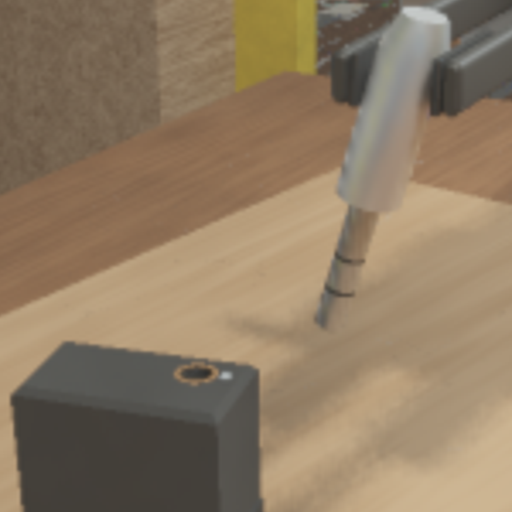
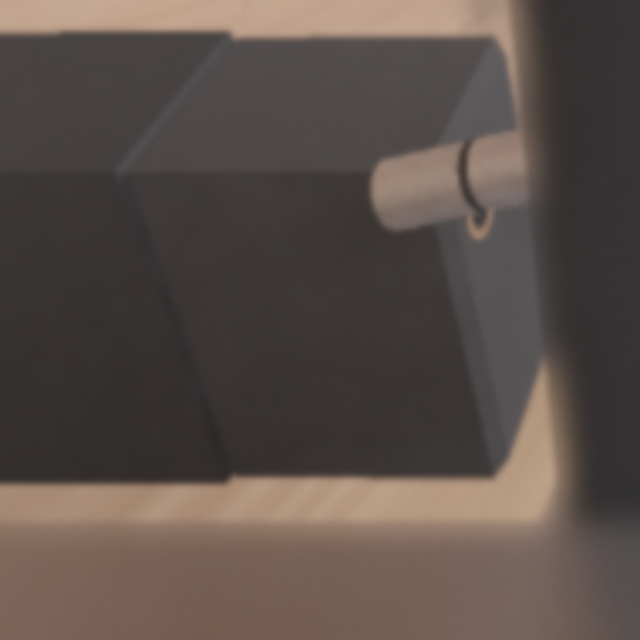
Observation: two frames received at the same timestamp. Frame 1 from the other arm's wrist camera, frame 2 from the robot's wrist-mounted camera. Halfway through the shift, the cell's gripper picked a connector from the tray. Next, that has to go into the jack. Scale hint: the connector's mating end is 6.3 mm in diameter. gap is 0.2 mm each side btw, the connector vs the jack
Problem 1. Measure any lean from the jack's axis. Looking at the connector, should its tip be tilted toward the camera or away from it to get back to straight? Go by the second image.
toward
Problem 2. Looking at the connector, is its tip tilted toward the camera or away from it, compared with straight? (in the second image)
away
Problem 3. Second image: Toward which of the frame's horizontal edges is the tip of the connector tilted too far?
Toward the bottom edge
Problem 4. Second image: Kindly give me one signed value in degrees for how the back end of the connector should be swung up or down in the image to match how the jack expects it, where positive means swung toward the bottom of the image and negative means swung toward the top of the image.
+11.1°
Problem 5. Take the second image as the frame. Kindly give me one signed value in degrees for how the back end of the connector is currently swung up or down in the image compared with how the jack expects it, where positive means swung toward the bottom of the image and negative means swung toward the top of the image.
-11.1°
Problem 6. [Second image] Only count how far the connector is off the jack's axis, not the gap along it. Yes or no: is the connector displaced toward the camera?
Yes
